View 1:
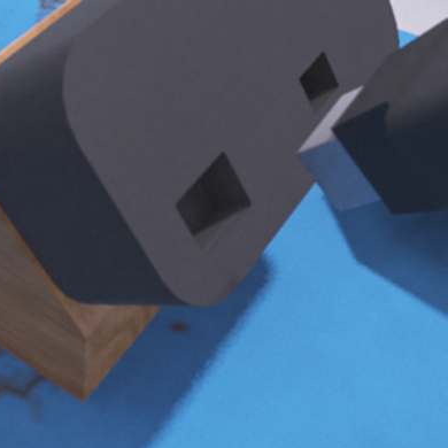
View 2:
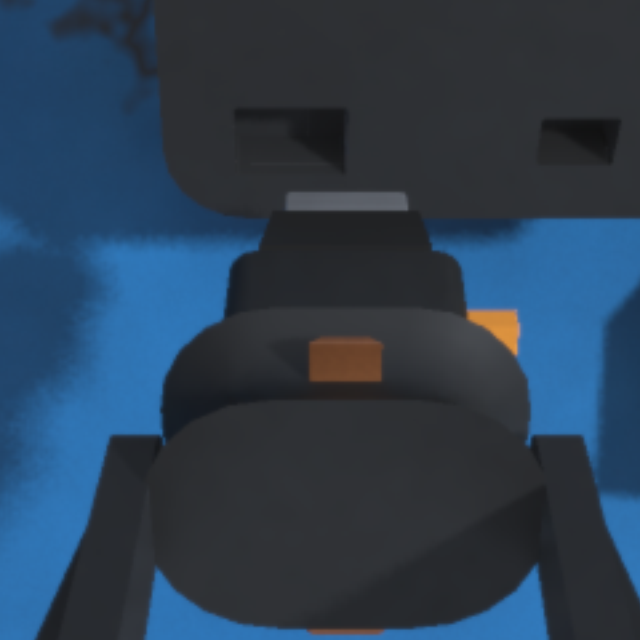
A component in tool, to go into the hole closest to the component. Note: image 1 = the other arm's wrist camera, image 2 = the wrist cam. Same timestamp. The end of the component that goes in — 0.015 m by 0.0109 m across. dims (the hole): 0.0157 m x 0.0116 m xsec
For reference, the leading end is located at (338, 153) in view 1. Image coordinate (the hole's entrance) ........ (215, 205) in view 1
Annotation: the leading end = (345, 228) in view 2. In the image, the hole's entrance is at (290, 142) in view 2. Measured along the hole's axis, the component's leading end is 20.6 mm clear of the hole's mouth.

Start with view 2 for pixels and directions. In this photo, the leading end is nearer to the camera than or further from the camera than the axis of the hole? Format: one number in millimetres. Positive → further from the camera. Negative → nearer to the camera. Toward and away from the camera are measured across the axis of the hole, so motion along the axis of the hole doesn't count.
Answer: -1.7
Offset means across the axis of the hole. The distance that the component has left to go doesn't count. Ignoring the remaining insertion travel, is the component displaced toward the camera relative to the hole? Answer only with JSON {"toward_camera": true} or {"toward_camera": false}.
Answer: {"toward_camera": true}
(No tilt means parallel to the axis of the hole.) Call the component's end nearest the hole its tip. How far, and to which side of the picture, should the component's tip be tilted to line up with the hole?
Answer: 2° to the left
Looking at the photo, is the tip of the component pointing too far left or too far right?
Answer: It's pointing too far right.
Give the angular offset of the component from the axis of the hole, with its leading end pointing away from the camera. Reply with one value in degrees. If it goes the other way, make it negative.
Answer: +12
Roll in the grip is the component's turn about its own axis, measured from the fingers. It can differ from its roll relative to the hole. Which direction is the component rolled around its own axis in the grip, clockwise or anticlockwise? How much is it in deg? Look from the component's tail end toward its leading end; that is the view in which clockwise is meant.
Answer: 0°
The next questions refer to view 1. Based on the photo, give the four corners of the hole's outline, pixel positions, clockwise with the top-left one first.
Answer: (223, 149), (252, 205), (207, 261), (174, 205)
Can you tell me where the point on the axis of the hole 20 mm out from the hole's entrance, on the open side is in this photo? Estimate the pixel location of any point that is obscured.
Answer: (320, 191)
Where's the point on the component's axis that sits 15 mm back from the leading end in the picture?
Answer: (428, 119)
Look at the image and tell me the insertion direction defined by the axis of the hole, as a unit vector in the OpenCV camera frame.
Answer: [-0.62, 0.02, 0.78]
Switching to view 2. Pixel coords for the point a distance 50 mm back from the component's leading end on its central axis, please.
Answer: (345, 474)
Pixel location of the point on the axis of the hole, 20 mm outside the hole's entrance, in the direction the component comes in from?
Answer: (293, 237)
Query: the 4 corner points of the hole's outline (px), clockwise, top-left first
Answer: (233, 107), (349, 107), (346, 175), (234, 175)
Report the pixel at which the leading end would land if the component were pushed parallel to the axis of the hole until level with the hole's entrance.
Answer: (339, 130)
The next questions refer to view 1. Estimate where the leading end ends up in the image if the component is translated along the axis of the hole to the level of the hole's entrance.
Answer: (229, 172)
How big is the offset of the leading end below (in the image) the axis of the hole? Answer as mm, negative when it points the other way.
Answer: -5.1
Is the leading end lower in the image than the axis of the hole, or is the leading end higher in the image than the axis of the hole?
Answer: higher
